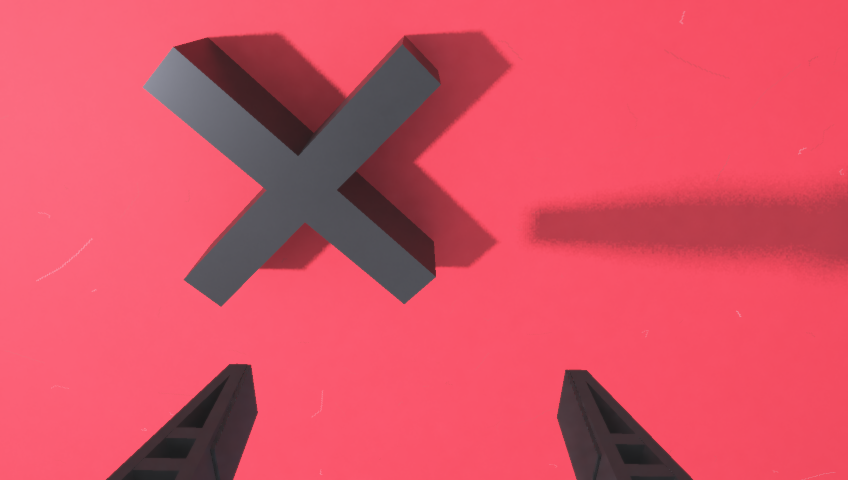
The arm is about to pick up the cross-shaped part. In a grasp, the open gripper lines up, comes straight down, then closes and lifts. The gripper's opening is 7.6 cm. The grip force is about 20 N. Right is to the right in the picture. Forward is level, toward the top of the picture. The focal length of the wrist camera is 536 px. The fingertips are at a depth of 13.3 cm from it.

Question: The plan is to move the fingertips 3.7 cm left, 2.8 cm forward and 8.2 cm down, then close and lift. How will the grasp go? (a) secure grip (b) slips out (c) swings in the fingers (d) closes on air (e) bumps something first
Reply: a
